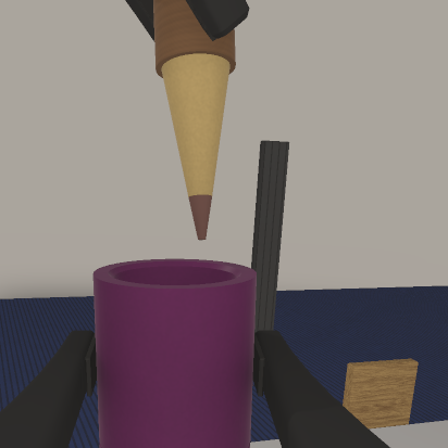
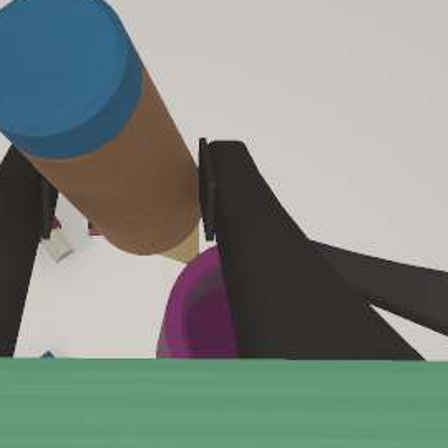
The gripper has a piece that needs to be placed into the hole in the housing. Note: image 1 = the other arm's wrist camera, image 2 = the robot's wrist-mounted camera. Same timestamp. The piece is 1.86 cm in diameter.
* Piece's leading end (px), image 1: [201, 239]
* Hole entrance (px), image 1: [174, 271]
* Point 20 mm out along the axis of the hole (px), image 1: [174, 175]
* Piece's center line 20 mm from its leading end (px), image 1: [198, 153]
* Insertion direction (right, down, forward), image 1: [0.00, 0.96, 0.28]
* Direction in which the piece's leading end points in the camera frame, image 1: [0.04, 1.00, 0.03]
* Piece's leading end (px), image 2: [194, 261]
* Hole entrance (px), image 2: [251, 323]
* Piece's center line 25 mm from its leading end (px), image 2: [167, 225]
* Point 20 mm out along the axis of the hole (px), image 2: [265, 308]
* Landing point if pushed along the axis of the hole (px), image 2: [192, 265]
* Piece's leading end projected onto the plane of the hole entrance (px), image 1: [201, 260]
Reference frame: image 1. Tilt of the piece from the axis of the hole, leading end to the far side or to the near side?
Near side
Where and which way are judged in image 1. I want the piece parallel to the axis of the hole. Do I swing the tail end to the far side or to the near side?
Near side
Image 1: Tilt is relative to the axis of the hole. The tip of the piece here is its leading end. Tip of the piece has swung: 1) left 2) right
2
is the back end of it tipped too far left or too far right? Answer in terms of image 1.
left
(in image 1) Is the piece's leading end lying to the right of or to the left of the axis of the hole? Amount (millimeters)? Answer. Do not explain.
6 mm right
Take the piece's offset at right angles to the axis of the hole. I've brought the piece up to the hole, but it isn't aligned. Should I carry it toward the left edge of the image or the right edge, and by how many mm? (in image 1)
The left edge, 6 mm
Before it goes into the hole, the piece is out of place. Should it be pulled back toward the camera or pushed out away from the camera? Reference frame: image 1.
Pulled back
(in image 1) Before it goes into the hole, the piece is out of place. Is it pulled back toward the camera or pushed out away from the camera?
Pushed out
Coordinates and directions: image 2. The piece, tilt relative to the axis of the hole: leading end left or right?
Right
